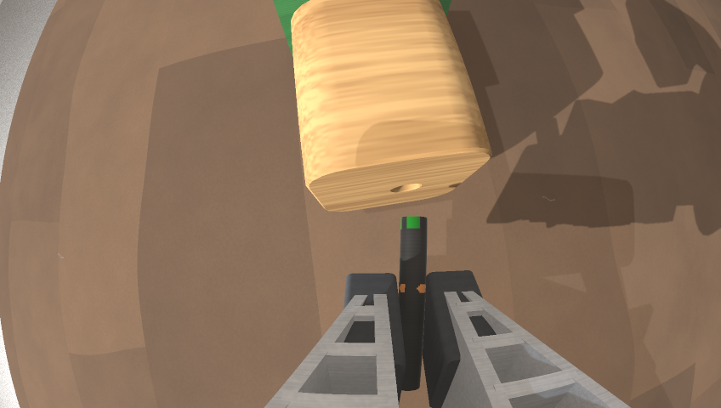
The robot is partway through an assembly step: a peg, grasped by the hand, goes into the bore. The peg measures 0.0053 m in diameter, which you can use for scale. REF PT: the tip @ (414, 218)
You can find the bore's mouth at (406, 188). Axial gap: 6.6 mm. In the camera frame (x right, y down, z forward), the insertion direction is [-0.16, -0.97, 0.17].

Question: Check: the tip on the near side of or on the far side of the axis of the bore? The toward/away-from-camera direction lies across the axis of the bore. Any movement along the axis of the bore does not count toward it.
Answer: Near side
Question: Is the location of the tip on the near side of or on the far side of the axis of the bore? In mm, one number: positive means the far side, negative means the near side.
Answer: -2
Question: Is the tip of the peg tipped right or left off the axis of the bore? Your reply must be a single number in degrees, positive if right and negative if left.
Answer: 10.9
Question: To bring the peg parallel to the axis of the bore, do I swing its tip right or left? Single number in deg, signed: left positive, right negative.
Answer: 10.9
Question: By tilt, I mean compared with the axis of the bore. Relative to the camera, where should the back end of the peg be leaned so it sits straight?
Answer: Away from the camera
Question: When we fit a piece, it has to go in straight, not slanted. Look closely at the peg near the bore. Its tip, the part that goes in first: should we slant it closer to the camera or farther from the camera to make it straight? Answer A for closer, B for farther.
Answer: A
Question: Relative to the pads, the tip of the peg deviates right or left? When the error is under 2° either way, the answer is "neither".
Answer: Right
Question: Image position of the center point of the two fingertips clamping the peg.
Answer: (407, 303)
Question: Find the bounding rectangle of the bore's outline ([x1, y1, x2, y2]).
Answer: [390, 183, 421, 192]
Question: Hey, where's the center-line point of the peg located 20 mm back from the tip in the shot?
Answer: (410, 319)
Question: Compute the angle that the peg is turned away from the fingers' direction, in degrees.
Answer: 51.5
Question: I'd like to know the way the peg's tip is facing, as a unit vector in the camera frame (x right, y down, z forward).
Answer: [0.04, -0.98, 0.19]
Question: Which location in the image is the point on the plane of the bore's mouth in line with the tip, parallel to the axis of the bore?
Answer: (408, 186)
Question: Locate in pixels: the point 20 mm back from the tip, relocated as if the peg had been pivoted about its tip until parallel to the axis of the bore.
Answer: (430, 316)
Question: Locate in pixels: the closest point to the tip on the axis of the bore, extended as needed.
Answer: (411, 219)
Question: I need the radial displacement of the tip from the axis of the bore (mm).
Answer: 2
